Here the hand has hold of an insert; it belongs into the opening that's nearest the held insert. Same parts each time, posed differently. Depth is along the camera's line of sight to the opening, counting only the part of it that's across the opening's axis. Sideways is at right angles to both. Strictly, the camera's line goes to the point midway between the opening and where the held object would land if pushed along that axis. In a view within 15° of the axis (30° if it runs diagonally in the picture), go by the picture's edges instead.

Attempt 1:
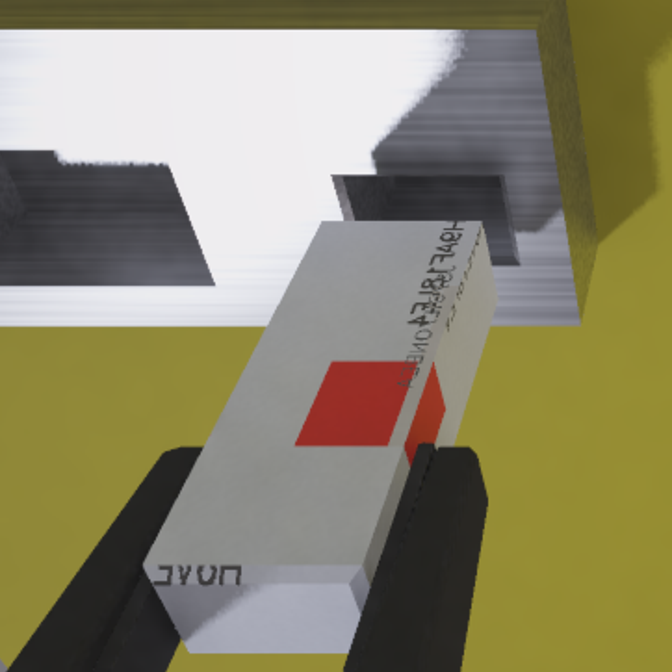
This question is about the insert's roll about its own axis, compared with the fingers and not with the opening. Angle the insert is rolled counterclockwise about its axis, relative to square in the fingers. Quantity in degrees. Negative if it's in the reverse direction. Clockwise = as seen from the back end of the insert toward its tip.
0.0
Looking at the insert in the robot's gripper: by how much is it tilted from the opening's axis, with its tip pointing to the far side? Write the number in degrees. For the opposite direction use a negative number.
0.0
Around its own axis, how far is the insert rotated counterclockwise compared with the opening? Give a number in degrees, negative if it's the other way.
0.0
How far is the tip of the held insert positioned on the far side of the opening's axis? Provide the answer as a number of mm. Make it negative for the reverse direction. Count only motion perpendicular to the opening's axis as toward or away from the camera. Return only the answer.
0.0
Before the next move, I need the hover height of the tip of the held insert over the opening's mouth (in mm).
6.6

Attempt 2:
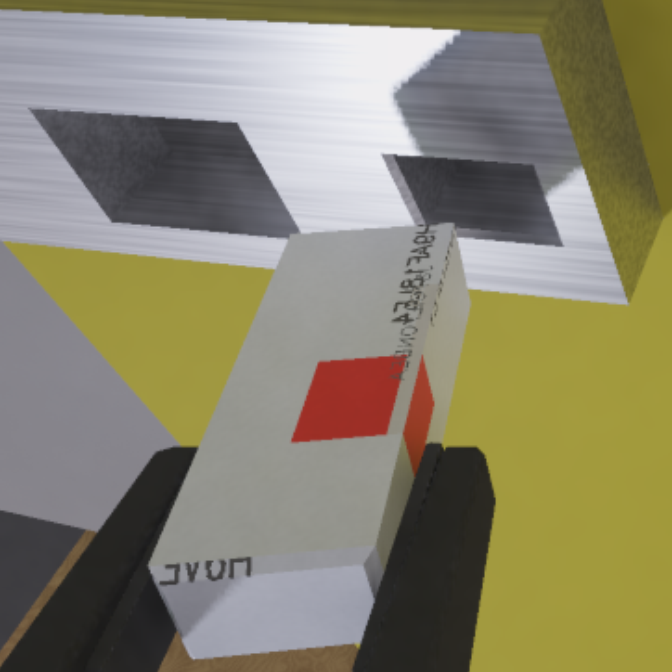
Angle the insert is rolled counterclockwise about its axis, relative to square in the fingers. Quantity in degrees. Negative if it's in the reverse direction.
0.2
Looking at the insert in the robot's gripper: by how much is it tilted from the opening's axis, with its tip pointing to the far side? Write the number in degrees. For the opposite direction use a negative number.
17.9
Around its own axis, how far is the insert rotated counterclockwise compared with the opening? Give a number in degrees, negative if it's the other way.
-5.9
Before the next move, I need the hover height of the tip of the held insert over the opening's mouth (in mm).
13.0

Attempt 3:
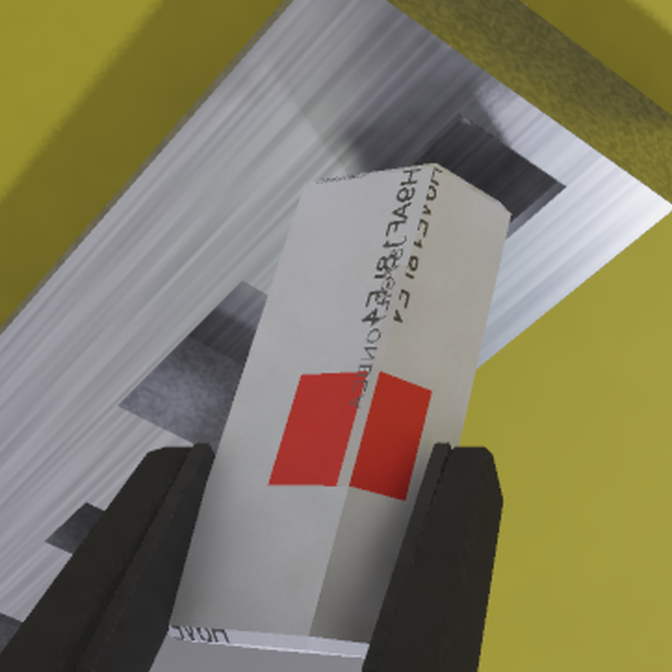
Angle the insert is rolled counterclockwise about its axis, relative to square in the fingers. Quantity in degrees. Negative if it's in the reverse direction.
25.5
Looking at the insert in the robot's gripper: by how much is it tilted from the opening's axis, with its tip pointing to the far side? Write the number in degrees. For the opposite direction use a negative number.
-26.1
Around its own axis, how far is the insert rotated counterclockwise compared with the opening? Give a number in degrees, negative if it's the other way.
-20.8
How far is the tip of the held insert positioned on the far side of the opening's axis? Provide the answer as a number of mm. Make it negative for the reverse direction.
-3.3
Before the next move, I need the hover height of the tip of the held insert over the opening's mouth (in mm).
4.7

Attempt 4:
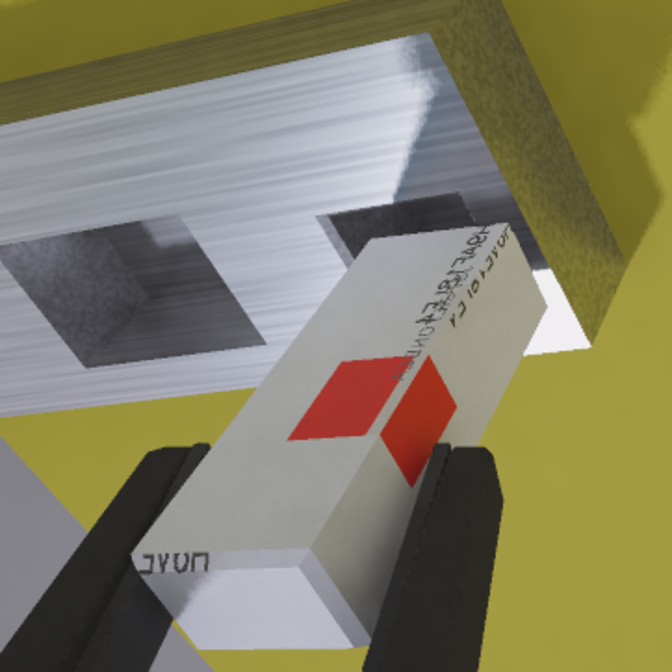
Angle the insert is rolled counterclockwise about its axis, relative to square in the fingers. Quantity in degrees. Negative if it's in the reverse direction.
14.9
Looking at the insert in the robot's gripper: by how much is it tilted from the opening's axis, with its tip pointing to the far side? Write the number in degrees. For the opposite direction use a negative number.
0.5
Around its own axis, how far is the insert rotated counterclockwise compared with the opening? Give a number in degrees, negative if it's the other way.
-2.6
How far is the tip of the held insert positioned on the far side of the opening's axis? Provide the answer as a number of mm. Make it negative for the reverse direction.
-5.7
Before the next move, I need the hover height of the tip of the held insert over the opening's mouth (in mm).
2.9

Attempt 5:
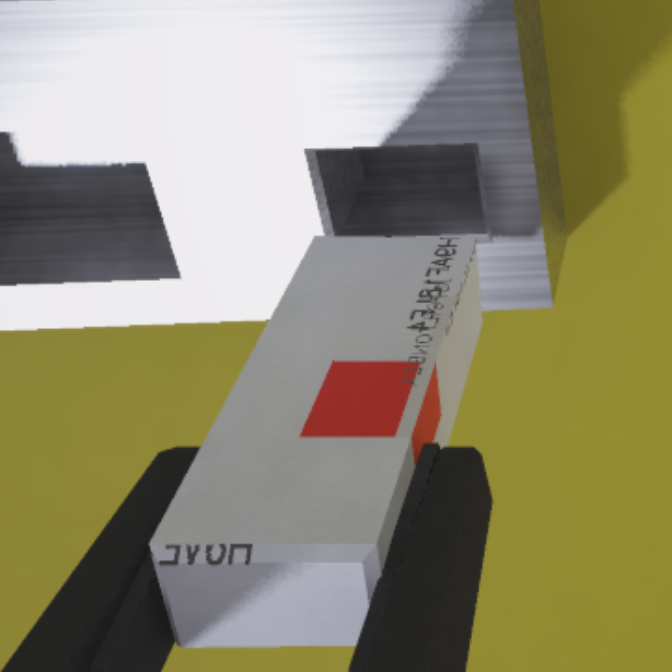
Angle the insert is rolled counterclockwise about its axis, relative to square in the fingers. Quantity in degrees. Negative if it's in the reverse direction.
-3.6
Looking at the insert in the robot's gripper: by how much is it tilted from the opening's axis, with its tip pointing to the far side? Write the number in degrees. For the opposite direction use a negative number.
0.0
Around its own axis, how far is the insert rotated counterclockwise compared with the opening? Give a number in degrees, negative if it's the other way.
-3.8
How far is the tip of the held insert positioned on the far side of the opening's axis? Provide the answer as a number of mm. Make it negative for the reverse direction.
5.2
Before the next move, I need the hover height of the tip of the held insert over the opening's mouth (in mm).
8.9

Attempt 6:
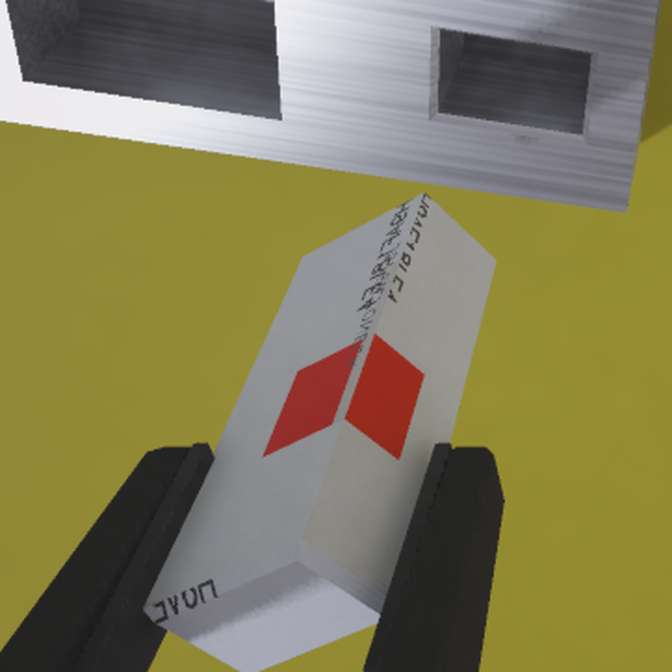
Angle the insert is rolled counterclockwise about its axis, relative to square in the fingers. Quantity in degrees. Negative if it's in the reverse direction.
30.7
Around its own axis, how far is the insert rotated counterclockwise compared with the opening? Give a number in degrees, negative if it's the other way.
41.9
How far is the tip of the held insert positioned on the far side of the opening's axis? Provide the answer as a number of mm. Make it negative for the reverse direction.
14.7
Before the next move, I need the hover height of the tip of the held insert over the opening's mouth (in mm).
22.3

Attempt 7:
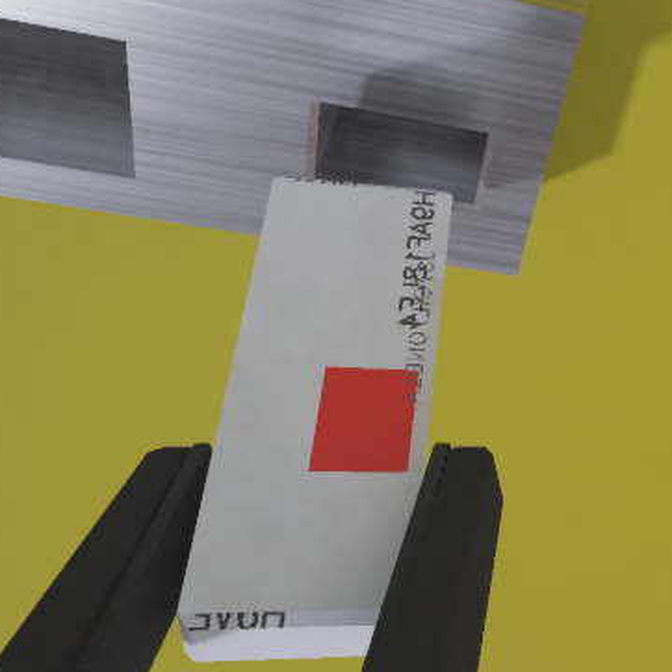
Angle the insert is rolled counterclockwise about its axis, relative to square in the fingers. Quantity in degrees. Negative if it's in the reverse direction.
-19.1
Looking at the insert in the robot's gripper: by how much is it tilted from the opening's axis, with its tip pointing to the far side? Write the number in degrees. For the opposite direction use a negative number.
-7.2
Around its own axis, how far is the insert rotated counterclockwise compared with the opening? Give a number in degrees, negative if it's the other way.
-0.1
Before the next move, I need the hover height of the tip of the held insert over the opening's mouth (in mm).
8.8

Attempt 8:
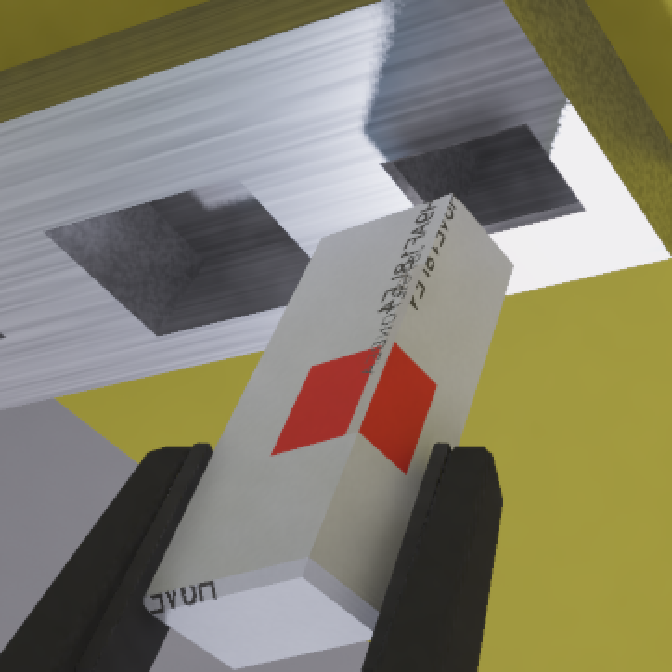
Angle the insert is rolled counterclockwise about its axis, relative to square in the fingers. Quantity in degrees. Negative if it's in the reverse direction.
24.3
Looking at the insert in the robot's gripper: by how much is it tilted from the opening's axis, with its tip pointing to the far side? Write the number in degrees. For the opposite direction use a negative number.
1.7
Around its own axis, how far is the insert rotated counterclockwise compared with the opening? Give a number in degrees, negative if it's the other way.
2.7
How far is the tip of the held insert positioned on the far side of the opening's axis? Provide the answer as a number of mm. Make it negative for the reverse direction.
4.6
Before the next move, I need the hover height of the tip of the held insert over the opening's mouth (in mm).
9.0
